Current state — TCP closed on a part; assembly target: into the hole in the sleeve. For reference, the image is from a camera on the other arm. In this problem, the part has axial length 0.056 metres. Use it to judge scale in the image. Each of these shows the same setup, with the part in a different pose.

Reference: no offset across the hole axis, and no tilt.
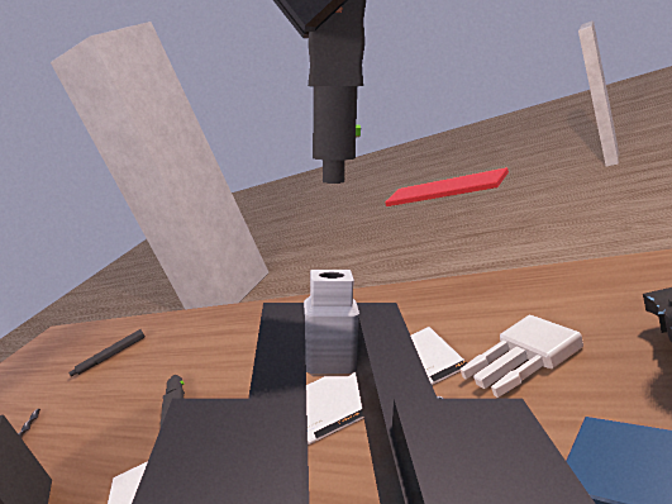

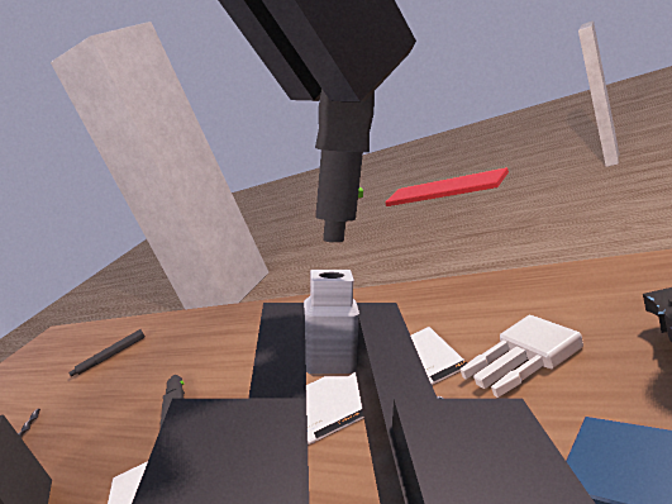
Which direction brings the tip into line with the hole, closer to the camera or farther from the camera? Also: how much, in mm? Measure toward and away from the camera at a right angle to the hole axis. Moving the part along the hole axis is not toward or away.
Farther, 1.4 mm
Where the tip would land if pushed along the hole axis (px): [332, 277]
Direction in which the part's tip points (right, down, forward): [-0.08, 0.95, 0.29]

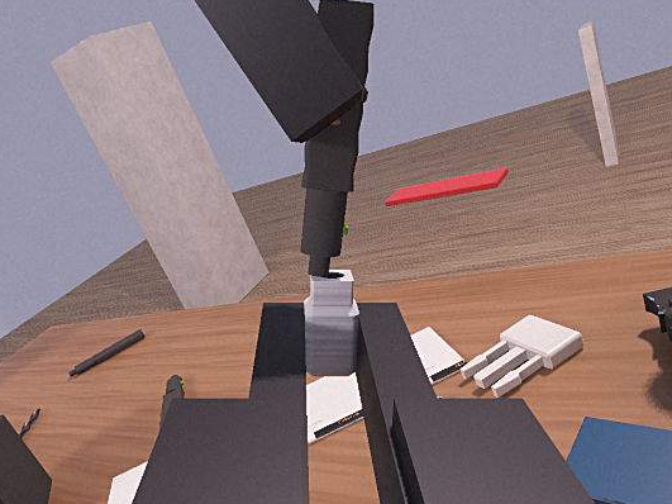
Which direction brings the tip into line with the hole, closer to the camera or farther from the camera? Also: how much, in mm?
Farther, 0.7 mm
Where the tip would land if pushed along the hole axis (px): [318, 275]
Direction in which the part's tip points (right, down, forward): [-0.09, 0.95, 0.31]

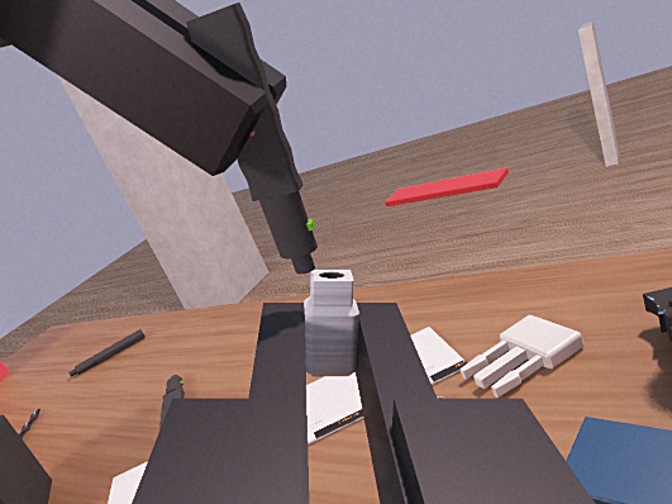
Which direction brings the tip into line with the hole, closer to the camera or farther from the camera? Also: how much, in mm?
Closer, 0.7 mm
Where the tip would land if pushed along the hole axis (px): [305, 273]
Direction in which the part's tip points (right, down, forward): [0.31, 0.85, 0.43]

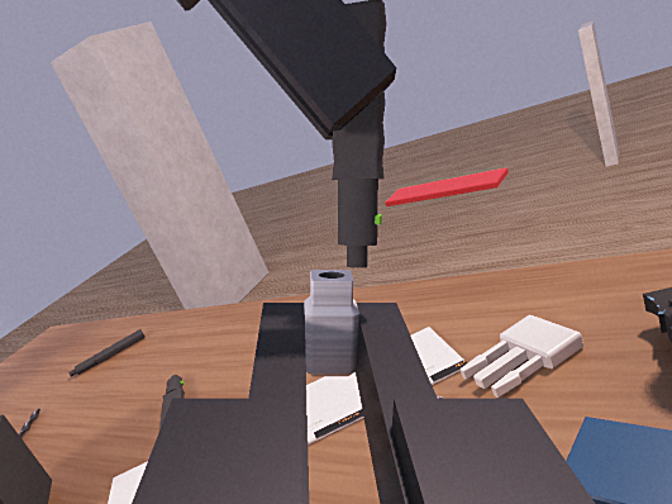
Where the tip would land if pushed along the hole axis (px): [356, 275]
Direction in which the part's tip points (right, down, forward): [0.01, 0.99, 0.13]

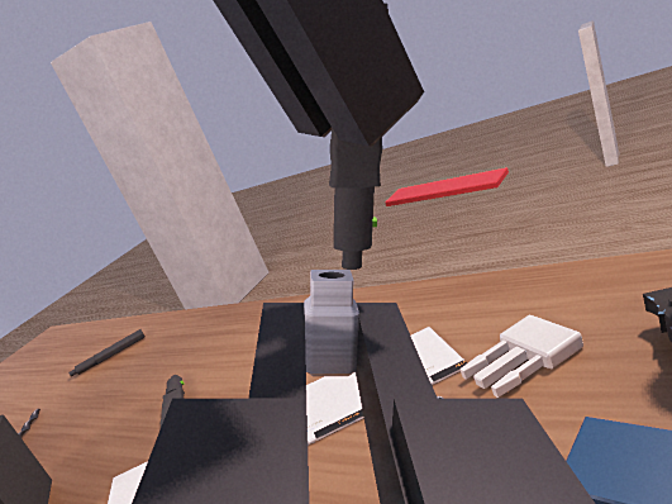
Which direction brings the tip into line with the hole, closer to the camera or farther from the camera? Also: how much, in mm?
Closer, 5.5 mm
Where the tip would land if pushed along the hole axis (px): [351, 268]
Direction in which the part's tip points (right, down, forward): [0.00, 0.93, 0.36]

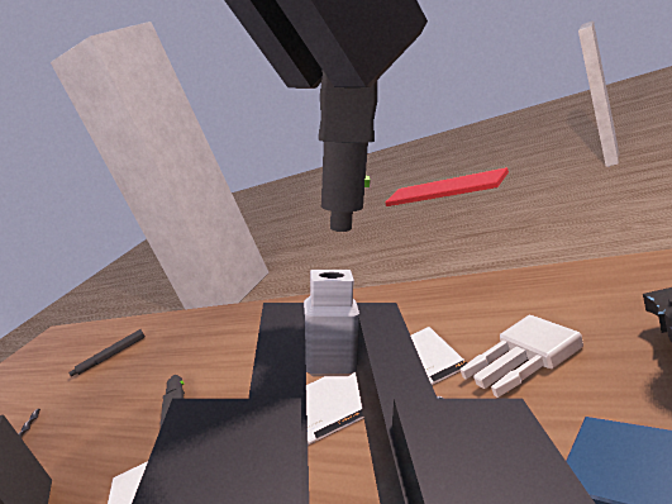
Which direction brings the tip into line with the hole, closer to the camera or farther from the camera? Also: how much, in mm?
Farther, 1.3 mm
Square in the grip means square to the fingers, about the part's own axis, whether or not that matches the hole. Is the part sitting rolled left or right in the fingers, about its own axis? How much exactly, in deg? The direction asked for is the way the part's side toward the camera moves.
Left, 27°
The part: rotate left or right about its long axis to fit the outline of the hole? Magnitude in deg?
Left, 1°
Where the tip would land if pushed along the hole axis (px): [339, 277]
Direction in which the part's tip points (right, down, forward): [-0.02, 0.89, 0.45]

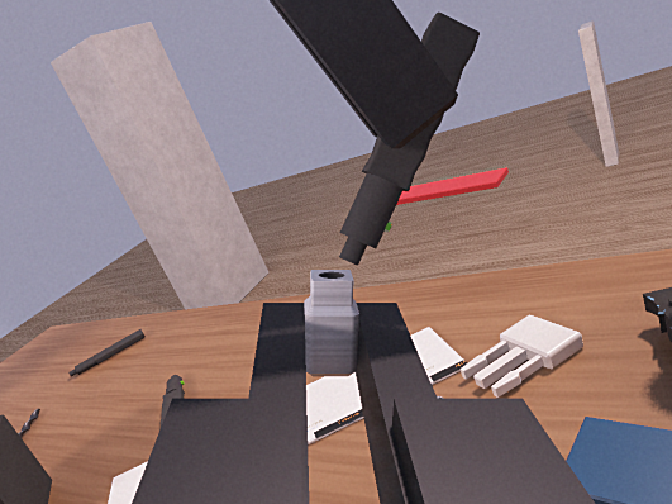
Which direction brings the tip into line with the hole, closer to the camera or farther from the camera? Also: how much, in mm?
Closer, 0.5 mm
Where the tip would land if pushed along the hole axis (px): [348, 274]
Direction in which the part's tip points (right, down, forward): [-0.41, 0.91, 0.10]
